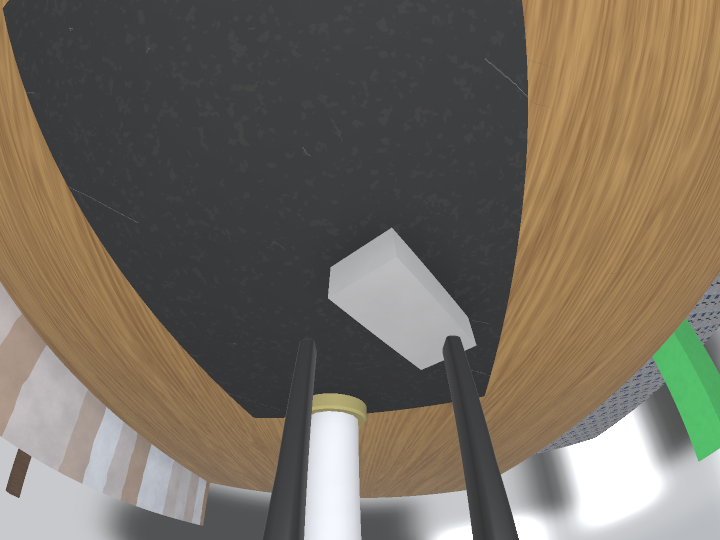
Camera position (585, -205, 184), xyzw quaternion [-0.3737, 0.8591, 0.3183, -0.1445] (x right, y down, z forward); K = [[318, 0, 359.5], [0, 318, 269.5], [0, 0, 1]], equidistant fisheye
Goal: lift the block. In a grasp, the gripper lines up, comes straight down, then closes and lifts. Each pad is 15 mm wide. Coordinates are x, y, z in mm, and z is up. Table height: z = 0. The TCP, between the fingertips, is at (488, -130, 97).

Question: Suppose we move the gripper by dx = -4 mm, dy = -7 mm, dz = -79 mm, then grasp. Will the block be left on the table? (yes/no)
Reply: yes
